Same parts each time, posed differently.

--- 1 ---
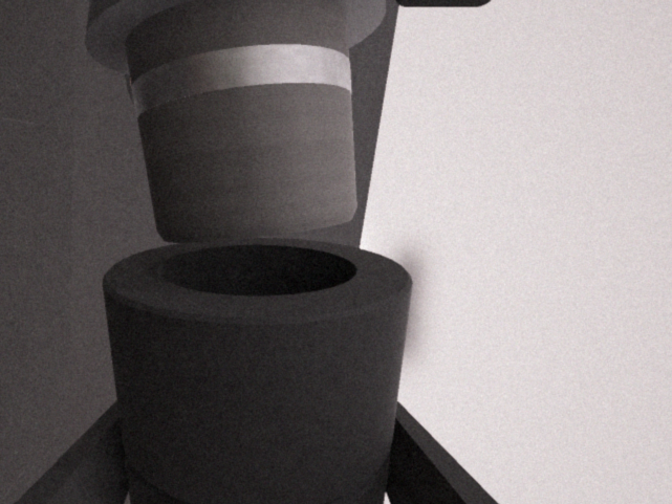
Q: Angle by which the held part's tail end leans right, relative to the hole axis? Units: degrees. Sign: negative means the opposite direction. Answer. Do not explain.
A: -6.5

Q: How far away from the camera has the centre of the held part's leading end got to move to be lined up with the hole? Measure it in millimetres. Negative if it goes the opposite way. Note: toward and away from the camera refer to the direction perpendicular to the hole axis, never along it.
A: 0

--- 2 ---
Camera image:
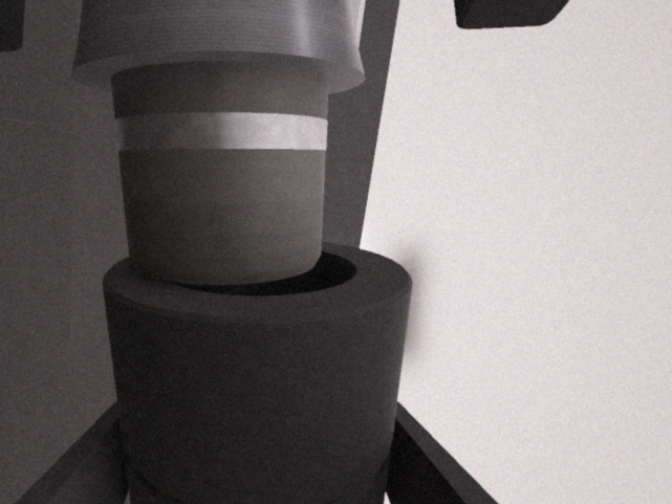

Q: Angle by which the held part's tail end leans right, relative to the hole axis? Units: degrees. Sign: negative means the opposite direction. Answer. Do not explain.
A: -0.2

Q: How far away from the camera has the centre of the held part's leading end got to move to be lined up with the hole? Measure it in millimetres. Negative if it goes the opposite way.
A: -1

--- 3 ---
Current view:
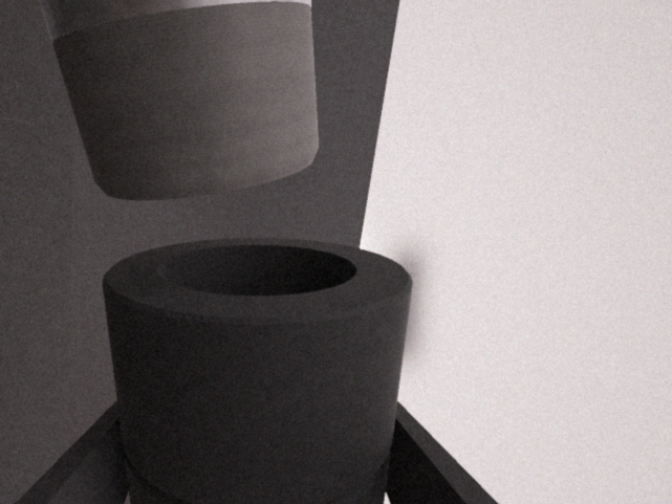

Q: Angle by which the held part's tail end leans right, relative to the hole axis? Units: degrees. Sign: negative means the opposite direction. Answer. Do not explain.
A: -7.9

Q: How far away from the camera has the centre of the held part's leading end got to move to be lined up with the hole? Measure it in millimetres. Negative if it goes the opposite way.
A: 3
